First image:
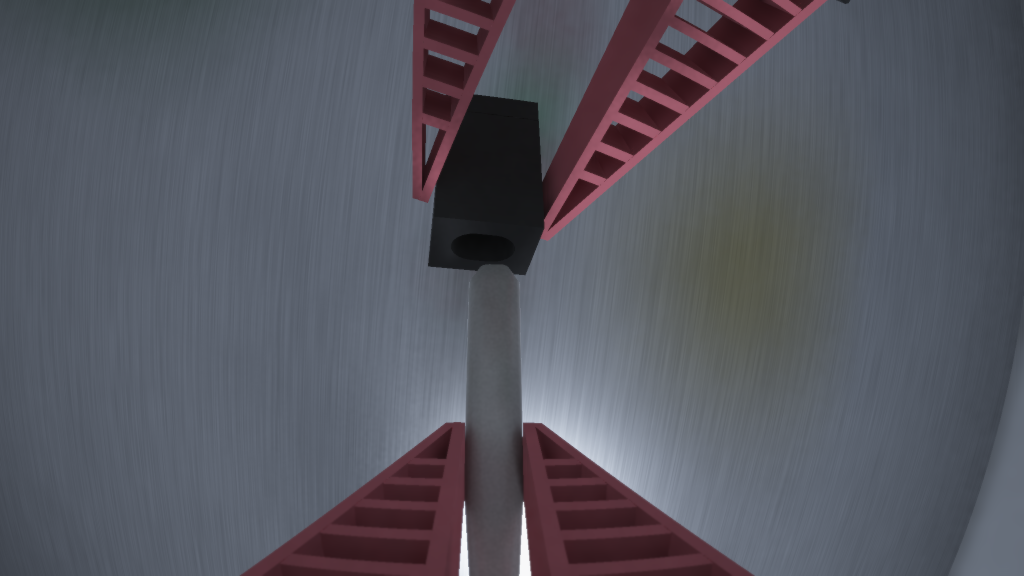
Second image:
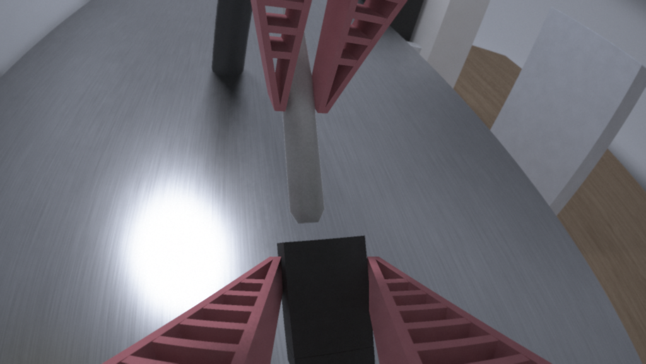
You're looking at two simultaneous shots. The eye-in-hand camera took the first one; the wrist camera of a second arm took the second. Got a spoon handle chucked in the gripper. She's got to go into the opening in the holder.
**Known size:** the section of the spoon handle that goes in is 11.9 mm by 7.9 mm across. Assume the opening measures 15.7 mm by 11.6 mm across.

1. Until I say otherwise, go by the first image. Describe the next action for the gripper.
Roll the spoon handle 8 degrees clockwise, as seen from its tail end. Move the spoon handle 3 mm left. Then slide it straight in.
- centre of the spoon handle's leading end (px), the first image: (494, 269)
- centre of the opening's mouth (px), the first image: (482, 248)
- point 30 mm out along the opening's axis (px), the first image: (480, 363)
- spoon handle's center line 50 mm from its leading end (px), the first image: (493, 482)
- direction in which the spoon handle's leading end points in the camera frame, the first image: [-0.01, -0.87, 0.49]
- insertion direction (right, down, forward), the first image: [0.00, -0.86, 0.50]
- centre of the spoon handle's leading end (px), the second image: (308, 222)
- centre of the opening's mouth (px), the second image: (318, 239)
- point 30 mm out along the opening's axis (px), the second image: (310, 152)
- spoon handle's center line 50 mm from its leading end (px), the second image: (296, 85)
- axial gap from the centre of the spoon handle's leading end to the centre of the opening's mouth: 6 mm
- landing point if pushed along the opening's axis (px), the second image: (309, 240)
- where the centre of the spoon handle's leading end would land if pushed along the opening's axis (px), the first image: (494, 248)
